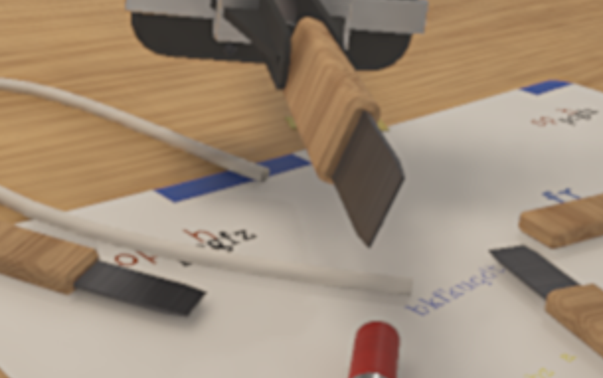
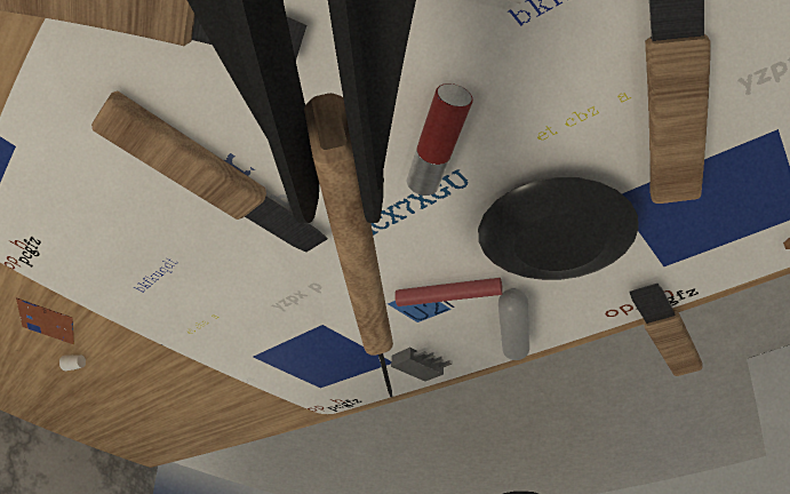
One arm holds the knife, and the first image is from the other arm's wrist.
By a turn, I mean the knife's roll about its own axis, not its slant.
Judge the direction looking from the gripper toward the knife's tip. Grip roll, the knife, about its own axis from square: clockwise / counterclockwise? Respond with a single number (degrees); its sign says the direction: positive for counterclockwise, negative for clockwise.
18
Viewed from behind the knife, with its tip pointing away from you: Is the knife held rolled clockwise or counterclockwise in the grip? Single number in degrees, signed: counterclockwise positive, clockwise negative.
18
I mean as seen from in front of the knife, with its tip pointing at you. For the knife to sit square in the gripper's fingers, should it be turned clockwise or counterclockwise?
counterclockwise
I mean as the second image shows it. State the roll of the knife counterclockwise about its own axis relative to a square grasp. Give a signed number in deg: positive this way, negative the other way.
18
